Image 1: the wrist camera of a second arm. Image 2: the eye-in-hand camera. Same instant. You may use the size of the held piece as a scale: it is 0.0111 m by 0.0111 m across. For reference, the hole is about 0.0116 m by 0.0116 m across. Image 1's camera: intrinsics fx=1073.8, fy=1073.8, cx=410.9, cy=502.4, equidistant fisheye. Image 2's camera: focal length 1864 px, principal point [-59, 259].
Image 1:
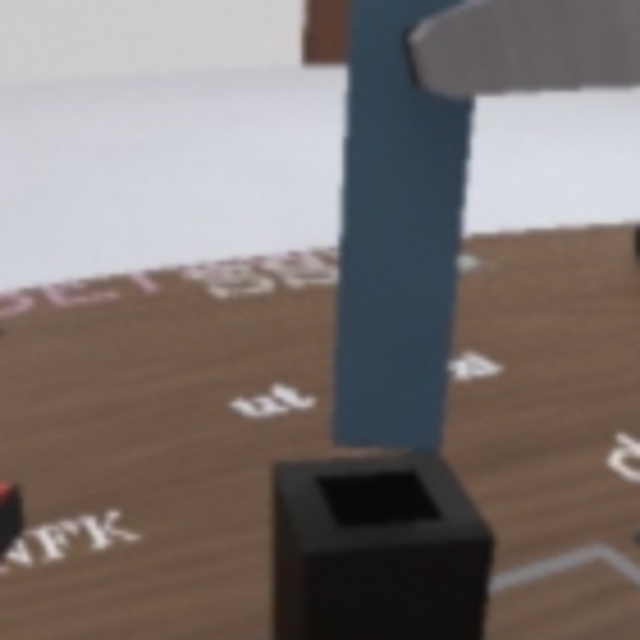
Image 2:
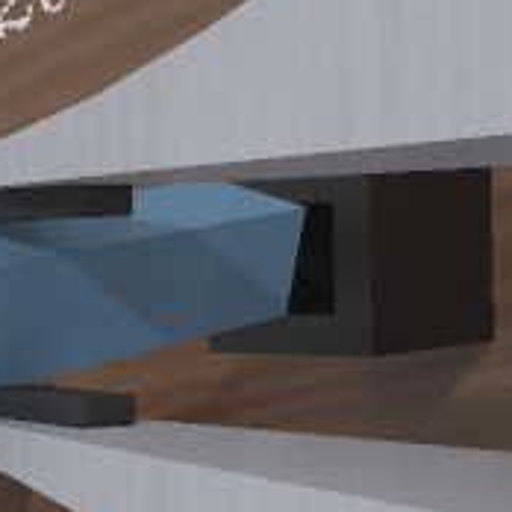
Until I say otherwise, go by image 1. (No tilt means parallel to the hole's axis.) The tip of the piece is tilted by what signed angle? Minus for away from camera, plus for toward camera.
-6°

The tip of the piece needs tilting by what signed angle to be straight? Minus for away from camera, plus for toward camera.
+6°

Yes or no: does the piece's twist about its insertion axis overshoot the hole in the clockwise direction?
Yes

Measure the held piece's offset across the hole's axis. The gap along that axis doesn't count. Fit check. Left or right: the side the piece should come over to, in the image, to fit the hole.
Left

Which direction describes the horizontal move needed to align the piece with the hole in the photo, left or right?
Left

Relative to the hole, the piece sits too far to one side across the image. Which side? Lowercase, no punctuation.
right

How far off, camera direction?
1.9 mm too far from the camera.

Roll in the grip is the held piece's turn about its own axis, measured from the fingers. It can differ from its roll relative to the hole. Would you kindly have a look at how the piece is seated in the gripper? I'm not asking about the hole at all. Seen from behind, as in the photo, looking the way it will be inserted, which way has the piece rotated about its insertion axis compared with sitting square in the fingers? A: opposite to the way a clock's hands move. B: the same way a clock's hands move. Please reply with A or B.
B
